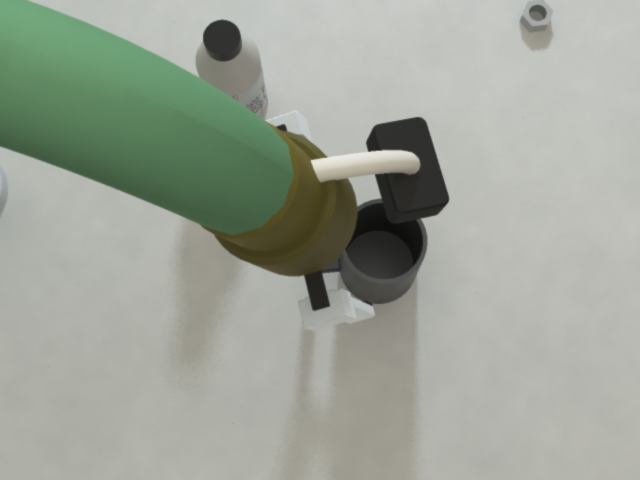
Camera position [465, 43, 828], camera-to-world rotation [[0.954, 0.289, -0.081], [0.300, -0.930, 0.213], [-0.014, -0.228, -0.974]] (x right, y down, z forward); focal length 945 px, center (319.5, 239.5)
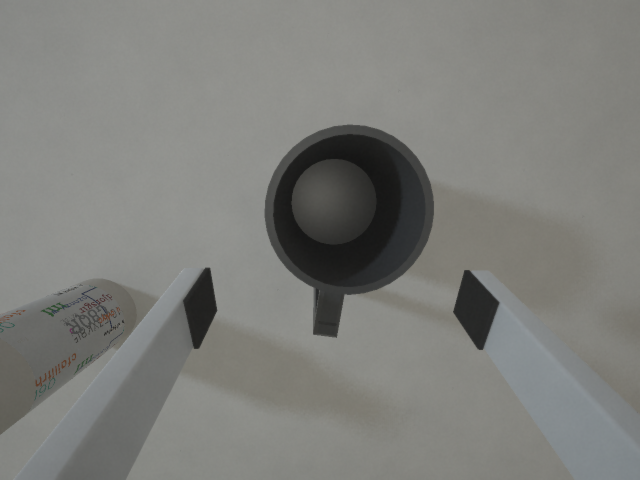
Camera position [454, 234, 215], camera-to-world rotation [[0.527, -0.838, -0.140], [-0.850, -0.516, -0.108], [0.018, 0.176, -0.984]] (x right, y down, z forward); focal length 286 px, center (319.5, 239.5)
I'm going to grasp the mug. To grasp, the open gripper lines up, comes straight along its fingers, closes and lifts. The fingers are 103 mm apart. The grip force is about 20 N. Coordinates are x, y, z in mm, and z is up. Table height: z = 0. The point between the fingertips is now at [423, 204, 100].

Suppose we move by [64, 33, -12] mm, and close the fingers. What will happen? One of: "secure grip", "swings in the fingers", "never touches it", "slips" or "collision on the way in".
slips

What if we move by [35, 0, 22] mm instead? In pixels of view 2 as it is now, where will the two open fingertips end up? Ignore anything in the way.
[242, 224] and [554, 228]

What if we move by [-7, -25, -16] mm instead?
[264, 314] and [474, 315]

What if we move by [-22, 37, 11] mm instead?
[88, 298] and [360, 300]
